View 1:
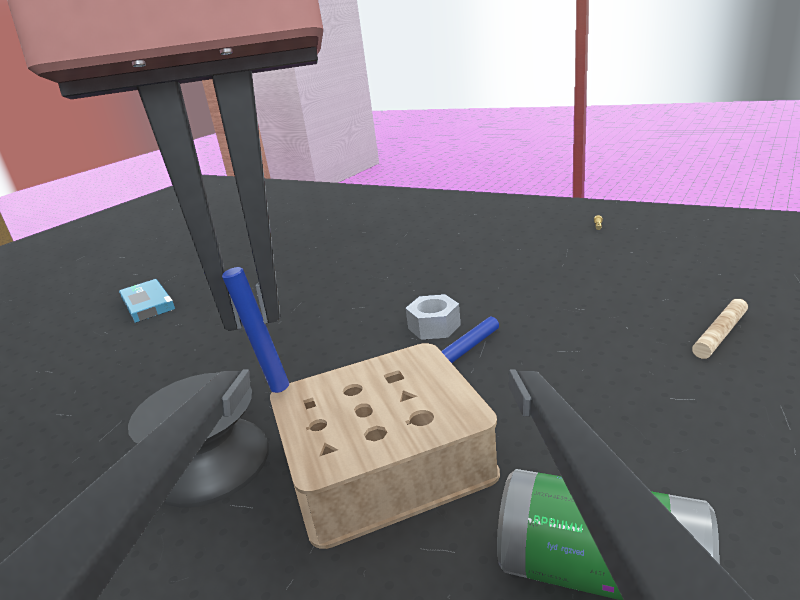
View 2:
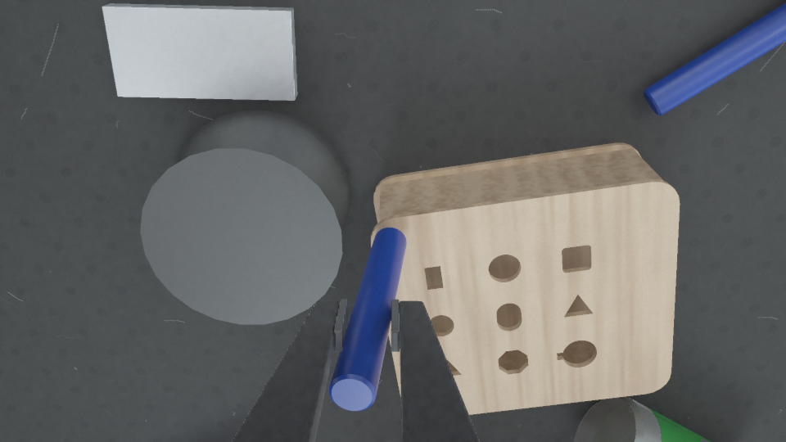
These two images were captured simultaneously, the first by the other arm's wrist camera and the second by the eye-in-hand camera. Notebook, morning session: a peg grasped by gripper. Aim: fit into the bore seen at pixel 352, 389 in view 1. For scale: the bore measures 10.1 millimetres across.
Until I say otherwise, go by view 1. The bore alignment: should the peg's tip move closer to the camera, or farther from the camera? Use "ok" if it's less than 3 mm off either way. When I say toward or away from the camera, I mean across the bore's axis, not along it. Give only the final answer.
closer
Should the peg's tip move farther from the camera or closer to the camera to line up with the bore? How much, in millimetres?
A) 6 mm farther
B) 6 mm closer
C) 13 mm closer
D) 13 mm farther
C
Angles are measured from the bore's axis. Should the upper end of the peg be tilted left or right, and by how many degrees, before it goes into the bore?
Right, 7 degrees
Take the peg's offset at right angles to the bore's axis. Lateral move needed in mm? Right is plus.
35 mm
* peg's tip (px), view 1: (280, 387)
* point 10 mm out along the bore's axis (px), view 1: (349, 373)
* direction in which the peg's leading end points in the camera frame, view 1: [0.23, 0.86, 0.46]
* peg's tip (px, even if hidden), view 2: (390, 240)
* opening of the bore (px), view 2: (504, 268)
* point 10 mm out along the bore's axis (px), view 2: (510, 285)
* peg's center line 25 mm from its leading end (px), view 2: (379, 285)
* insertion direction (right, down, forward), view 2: [0.00, -0.45, 0.89]
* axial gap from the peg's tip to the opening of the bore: 3 mm
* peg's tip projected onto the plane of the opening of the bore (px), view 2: (390, 236)
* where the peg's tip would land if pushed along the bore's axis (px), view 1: (281, 392)
